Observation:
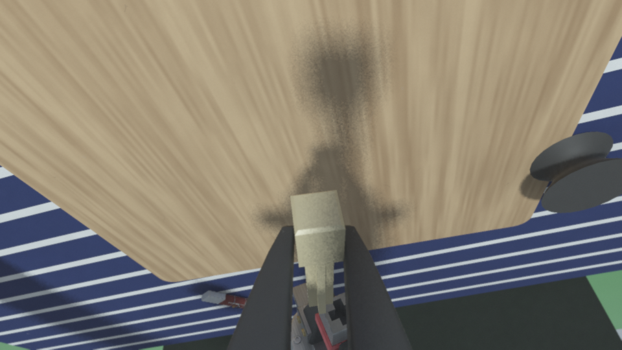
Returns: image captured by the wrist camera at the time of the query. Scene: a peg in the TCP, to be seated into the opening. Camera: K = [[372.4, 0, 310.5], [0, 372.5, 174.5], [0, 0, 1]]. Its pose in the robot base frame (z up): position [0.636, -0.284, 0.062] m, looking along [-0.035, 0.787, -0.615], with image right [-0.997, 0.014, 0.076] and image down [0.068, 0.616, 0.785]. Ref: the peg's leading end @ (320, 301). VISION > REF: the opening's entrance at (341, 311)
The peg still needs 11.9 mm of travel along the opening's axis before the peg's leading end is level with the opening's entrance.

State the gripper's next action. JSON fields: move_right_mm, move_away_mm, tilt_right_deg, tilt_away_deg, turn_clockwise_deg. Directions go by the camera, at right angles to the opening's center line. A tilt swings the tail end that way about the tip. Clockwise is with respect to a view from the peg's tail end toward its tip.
{"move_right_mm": 9.4, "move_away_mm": 1.3, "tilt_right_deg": 1, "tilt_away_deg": 1, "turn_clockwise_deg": -15}
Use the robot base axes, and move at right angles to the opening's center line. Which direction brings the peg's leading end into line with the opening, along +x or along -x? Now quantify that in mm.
-x, 9.5 mm
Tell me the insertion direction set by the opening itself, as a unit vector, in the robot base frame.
[0.00, 1.00, 0.06]
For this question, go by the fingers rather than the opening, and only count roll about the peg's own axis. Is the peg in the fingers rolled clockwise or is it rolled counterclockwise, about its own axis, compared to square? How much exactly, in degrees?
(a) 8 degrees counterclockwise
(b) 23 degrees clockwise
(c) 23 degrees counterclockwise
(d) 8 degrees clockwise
a
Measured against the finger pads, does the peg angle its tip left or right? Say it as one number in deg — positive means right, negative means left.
1
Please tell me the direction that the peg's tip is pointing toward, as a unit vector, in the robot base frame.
[-0.02, 1.00, 0.06]
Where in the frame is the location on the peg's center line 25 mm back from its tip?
(319, 274)
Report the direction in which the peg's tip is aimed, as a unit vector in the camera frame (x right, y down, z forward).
[0.04, 0.66, 0.75]
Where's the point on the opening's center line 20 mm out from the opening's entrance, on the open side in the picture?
(343, 292)
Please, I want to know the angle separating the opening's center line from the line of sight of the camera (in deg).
22 degrees
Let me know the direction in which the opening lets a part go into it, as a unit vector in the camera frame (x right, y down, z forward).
[0.02, 0.67, 0.75]
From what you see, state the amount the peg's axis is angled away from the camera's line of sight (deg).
22 degrees
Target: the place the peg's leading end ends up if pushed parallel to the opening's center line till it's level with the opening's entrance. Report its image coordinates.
(320, 312)
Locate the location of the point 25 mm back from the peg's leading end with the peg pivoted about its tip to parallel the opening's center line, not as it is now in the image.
(320, 274)
